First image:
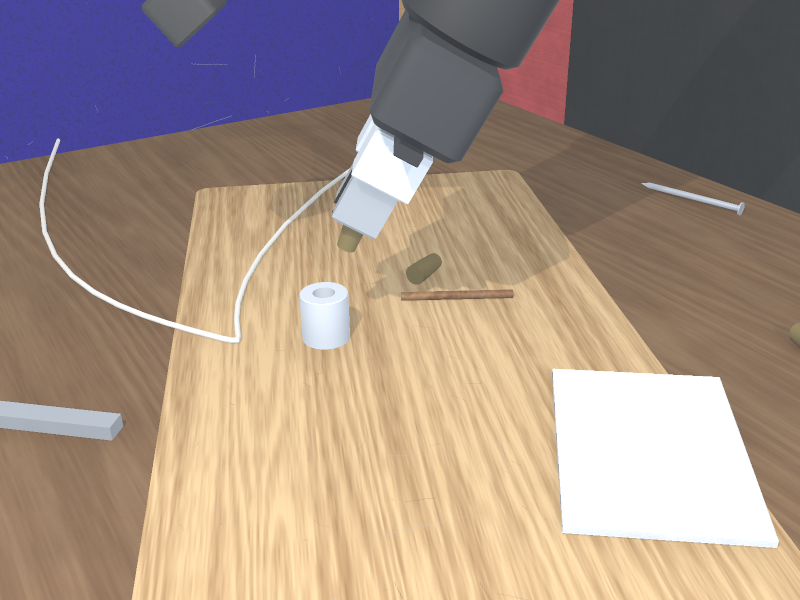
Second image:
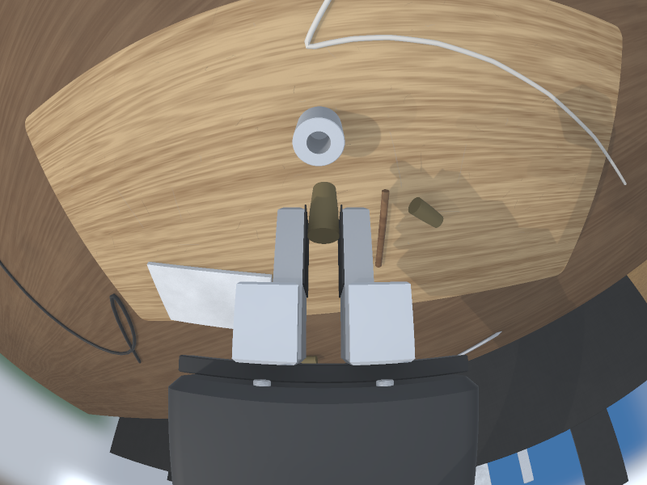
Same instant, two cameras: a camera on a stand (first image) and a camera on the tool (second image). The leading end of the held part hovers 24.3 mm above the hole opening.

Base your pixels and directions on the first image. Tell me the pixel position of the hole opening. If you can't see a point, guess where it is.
(323, 292)

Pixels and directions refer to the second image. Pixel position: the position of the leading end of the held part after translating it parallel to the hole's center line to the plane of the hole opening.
(324, 166)

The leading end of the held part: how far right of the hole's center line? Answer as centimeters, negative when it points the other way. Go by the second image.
+0.29

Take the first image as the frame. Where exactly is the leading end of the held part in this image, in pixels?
(346, 247)

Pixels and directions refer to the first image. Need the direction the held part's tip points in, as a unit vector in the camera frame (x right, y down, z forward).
[-0.37, 0.81, 0.46]

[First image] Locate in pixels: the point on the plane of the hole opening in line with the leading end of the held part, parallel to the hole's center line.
(347, 290)

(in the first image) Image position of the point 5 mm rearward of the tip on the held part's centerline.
(349, 238)

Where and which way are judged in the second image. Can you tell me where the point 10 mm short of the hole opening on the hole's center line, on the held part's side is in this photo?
(318, 150)

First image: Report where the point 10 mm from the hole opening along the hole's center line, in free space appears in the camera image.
(322, 275)

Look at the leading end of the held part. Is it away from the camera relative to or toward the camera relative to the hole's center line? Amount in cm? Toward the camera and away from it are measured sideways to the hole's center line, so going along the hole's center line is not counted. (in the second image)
Away, 1.21 cm

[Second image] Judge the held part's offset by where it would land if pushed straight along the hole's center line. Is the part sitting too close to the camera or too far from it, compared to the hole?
Too far

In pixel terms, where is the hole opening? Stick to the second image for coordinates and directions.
(318, 142)

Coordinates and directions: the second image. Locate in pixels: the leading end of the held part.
(324, 189)

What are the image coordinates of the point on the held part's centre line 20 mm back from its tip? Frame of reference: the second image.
(323, 229)

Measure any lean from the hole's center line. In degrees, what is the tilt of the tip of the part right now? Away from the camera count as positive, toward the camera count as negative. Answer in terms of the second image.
-22°

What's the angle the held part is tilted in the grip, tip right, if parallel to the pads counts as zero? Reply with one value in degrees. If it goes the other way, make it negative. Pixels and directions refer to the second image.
+1

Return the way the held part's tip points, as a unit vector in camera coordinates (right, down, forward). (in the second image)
[0.02, -0.88, 0.48]

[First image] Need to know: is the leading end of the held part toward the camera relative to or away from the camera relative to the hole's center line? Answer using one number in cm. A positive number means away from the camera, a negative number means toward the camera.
+0.15
